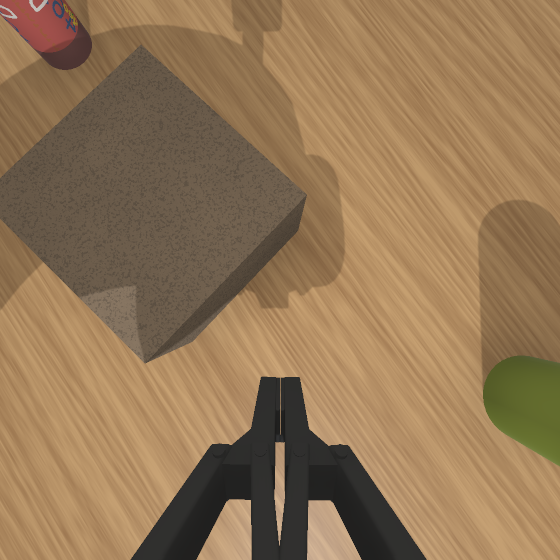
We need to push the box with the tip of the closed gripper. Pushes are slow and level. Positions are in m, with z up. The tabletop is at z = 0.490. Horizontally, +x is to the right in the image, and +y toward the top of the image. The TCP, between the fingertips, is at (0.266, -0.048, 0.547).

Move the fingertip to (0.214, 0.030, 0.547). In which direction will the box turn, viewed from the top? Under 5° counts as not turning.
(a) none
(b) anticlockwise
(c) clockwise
a

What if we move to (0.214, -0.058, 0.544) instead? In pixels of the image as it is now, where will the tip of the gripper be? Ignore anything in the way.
(181, 410)

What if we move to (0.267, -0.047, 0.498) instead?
(282, 367)

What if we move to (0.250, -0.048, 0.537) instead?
(251, 386)

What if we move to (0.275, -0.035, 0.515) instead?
(295, 355)
